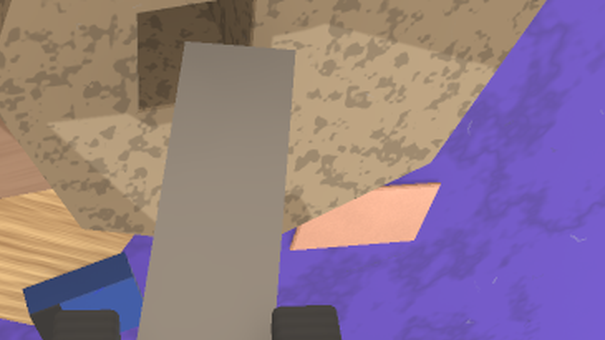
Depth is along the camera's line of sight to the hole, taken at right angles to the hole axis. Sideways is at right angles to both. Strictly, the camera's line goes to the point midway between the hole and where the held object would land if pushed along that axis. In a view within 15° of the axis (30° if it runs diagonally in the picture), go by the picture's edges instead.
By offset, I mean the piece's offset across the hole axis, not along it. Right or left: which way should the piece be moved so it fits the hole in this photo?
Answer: left
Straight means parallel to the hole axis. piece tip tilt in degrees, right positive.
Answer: 19
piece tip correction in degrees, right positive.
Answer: -19
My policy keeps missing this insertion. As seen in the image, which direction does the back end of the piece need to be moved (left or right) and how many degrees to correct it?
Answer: Right, 19 degrees
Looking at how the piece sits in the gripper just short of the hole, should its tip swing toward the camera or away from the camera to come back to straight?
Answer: Its tip should swing 10° toward the camera.
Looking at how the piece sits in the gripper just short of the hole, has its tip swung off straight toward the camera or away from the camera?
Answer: Its tip has swung 10° away from the camera.
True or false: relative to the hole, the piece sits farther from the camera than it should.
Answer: True
